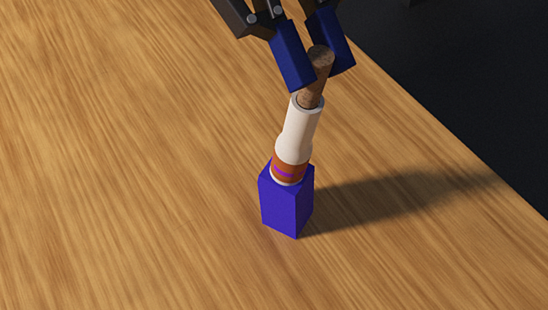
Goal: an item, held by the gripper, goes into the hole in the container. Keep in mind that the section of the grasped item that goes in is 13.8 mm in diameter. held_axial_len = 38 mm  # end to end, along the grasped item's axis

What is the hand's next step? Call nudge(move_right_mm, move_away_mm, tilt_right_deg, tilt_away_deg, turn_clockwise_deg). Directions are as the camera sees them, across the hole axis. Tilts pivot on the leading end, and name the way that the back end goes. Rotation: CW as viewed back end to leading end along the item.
nudge(0.0, 0.0, 0, 0, 0)
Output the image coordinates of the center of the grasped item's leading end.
(307,99)
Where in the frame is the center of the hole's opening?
(307,100)
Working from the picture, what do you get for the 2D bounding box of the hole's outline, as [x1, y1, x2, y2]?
[295, 90, 319, 110]
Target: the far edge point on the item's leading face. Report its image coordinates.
(310,91)
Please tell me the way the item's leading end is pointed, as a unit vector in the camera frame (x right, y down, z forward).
[-0.12, 0.53, 0.84]
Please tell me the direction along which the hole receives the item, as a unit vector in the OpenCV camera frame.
[-0.12, 0.52, 0.84]
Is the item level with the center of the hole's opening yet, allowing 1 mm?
Yes
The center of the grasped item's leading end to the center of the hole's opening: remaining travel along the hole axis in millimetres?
0.2 mm
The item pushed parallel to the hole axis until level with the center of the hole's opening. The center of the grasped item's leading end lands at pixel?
(307,100)
